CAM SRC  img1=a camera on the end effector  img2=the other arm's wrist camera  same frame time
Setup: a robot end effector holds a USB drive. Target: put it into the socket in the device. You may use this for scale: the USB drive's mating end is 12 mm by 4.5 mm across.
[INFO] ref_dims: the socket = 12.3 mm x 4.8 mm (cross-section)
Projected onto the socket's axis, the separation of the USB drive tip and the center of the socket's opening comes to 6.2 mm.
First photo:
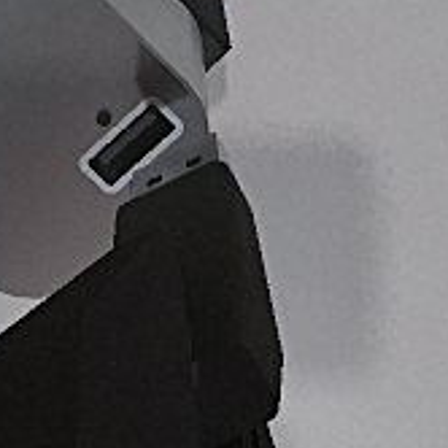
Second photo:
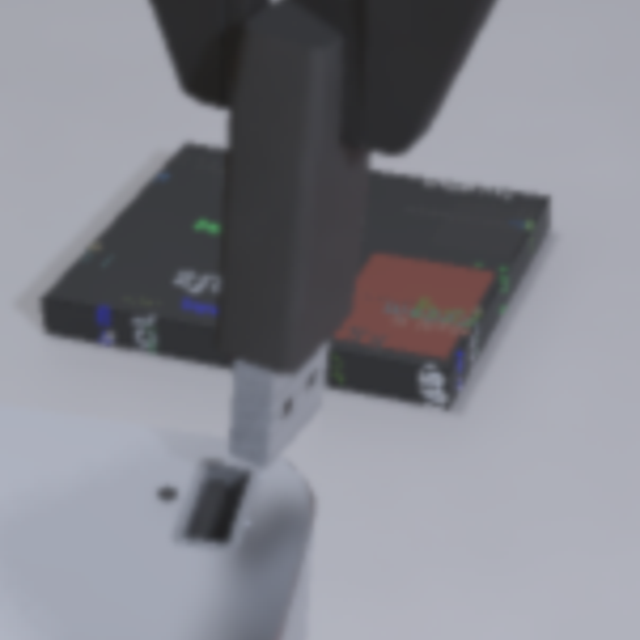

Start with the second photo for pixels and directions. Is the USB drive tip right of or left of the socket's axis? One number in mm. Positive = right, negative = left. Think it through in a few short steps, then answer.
Tip at (275,432), socket at (218,503)
Gap along the axis ≈ 6.2 mm
Pushed straight in, it lands at (272,481)
Its miss has a component of 53.9 px right
Scale that way ≈ 9.89 px/mm
Offset = 53.9 / 9.89 = 5.4 mm
Final answer: 5.4
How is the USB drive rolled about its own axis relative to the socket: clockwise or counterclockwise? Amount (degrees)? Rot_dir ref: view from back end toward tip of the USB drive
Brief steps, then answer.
Across its tip, its midline runs from (255,425) to (295,440)
Matched to the socket, that would run from (253,428) to (297,436)
So it's rolled about 17° clockwise
Final answer: 17° clockwise
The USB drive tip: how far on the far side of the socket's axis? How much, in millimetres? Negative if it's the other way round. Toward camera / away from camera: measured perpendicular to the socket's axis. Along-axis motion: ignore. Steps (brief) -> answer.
The second photo: tip at (275,432), socket at (218,503)
The first photo: tip at (181,165), socket at (131,145)
Let g be the gap along the axis, d the offset away from the second photo's camera, and s the offset to the right in the second photo
s ≈ 5.4 mm
In the second photo it looks 7.2 mm out along the axis: 0.77 g + 0.63 d - 0.01 s = 7.2
In the first photo it looks 1.7 mm out along the axis: 0.39 g - 0.81 d + 0.44 s = 1.7
Solving: g = 6.3 mm, d = 3.9 mm
Final answer: 3.9
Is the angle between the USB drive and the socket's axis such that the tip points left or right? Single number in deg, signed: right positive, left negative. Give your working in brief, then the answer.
Tip at (275,432)
30 mm back along its center line: (299,161)
If it were straight, that would be at (288,161)
The difference has a component of 11.1 px right
At about 11.31 px/mm, that's 11.1 / 11.31 = 1.0 mm
Its back end leans asin(1.0 / 30) = 2° that way, so its tip points left
Final answer: -2
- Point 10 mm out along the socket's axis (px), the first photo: (126,178)
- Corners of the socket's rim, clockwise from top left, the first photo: (85,163), (152,102), (177,127), (110,187)
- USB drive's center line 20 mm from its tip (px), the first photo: (186,249)
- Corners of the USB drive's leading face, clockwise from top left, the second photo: (282,395), (321,409), (267,471), (226,456)
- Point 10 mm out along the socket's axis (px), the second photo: (219,423)
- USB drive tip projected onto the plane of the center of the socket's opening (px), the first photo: (181,146)
